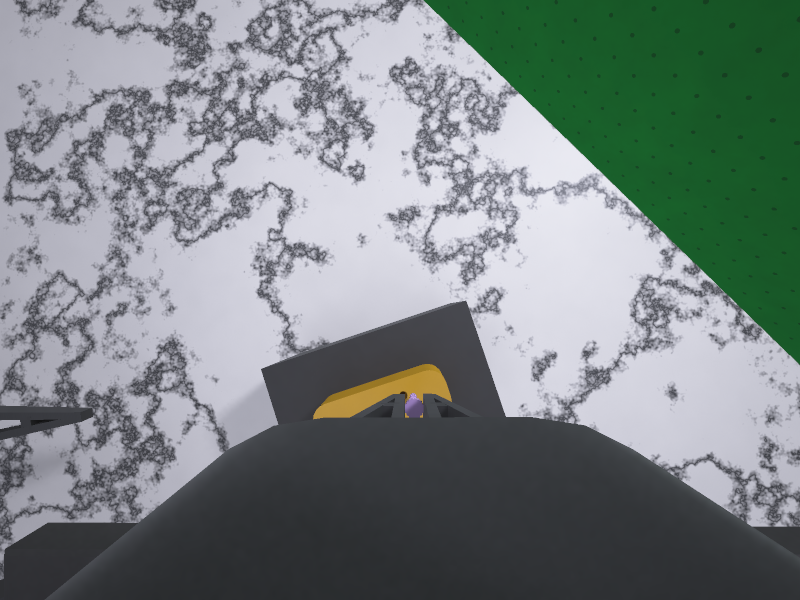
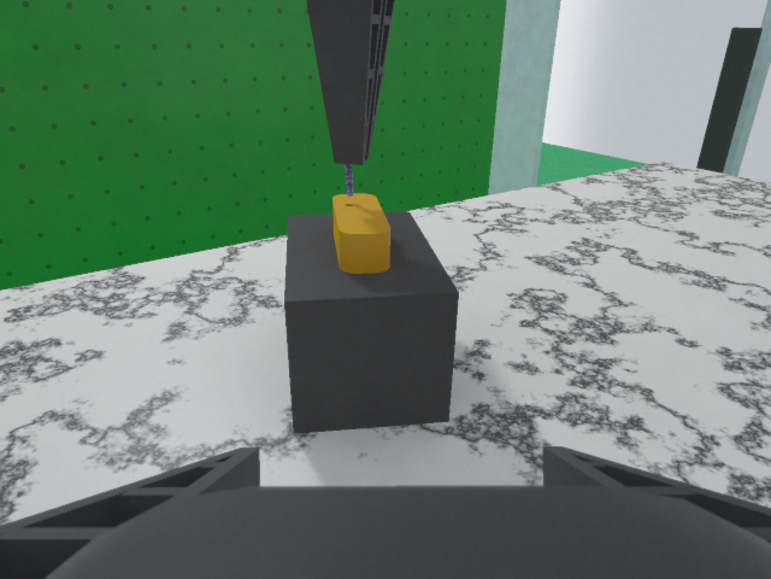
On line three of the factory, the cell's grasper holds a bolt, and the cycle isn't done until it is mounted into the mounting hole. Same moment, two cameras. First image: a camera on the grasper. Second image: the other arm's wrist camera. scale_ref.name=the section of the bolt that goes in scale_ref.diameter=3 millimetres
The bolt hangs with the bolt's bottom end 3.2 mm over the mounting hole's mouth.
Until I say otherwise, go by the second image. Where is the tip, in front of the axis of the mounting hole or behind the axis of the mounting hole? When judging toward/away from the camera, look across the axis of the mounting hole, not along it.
behind
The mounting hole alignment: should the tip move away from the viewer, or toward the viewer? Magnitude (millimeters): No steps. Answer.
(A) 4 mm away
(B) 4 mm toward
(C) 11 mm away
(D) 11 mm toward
B
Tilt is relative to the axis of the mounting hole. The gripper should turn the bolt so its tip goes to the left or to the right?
So the tip goes to the left.
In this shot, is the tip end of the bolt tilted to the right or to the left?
It's tilted to the right.
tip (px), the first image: (413, 396)
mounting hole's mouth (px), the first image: (403, 395)
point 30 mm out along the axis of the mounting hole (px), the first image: (402, 418)
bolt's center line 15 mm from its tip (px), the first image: (413, 404)
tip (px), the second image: (350, 195)
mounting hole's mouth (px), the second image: (349, 205)
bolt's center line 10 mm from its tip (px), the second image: (349, 174)
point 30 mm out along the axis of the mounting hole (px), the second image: (348, 140)
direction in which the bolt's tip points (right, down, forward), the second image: [0.04, 0.91, 0.42]
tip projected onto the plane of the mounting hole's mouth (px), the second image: (350, 202)
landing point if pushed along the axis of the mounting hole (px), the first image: (412, 394)
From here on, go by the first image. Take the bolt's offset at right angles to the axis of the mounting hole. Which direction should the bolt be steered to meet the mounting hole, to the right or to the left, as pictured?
It should be steered to the left.
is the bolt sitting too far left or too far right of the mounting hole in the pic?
too far right
